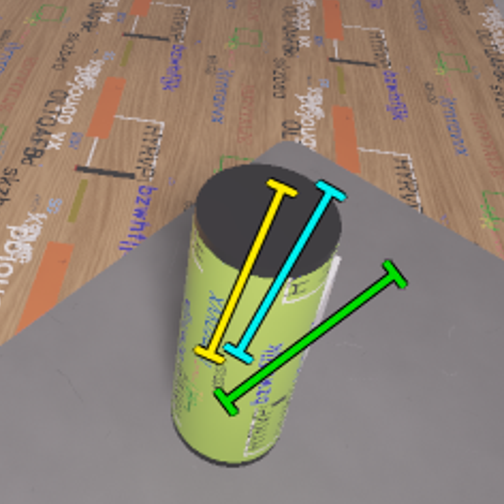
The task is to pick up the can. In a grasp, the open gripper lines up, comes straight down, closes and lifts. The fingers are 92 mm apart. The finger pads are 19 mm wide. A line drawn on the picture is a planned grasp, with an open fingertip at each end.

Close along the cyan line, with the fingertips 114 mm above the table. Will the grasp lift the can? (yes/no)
yes
